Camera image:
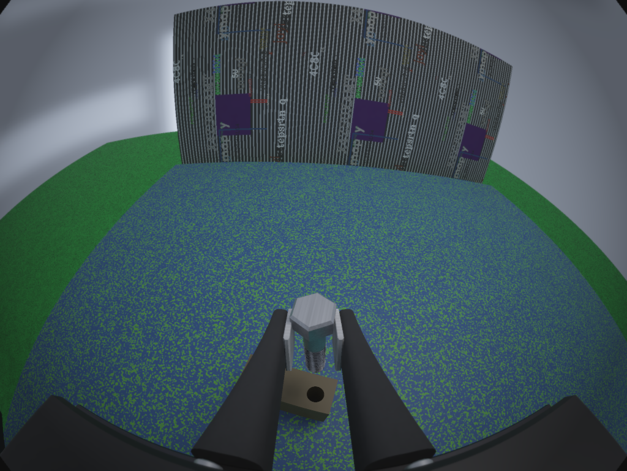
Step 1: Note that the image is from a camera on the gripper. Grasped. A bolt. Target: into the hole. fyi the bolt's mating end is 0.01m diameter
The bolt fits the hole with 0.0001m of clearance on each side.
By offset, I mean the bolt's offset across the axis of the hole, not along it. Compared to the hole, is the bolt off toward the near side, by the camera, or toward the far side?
Toward the far side, 8.7 mm.

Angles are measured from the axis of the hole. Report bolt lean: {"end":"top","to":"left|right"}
{"end":"top","to":"left"}

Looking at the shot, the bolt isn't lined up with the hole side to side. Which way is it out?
Left

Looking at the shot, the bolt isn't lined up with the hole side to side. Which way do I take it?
Right
